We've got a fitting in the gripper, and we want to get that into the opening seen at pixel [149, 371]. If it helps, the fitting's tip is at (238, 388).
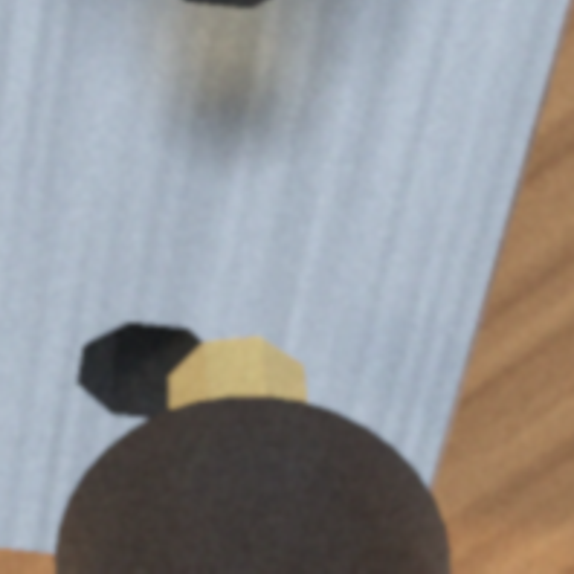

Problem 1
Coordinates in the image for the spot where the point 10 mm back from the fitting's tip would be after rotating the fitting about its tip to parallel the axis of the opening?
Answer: (241, 559)

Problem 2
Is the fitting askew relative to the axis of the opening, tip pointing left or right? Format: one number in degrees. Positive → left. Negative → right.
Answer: 2

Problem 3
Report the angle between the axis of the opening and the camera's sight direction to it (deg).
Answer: 49°

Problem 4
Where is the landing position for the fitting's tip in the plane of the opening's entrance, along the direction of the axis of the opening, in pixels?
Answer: (236, 246)

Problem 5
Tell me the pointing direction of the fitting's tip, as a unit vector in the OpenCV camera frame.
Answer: [0.05, -0.47, 0.88]

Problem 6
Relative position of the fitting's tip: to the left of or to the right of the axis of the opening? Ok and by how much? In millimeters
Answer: Right, 4.4 mm

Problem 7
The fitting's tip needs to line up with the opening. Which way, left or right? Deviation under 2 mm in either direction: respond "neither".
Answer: Left

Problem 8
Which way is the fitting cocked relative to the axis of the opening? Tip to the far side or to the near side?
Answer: Far side

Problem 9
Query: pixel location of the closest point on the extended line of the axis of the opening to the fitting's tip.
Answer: (147, 514)

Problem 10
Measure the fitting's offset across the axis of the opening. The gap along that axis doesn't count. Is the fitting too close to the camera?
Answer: Yes.

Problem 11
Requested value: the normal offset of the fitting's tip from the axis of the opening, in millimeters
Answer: 10.5 mm
